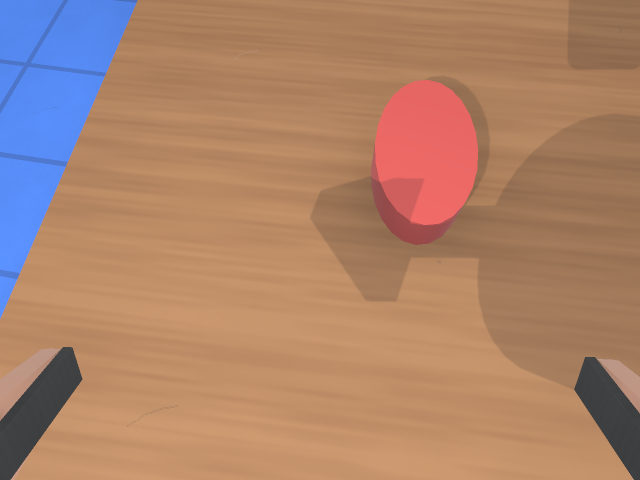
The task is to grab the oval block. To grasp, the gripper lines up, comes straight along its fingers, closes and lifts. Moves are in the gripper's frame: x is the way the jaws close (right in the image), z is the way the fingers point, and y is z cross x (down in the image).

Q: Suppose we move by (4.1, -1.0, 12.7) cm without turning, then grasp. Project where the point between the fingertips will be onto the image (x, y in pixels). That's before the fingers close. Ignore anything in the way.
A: (421, 155)

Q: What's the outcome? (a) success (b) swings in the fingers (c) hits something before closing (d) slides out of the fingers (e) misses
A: a

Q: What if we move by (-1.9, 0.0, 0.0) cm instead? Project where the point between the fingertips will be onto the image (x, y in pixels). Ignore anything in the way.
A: (232, 365)

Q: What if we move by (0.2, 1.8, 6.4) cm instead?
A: (334, 279)

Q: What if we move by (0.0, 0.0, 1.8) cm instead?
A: (326, 313)

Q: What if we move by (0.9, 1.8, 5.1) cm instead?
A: (355, 301)

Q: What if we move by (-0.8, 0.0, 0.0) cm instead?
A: (284, 366)

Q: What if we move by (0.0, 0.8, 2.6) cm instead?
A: (326, 322)

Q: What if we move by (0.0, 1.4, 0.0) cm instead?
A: (324, 415)
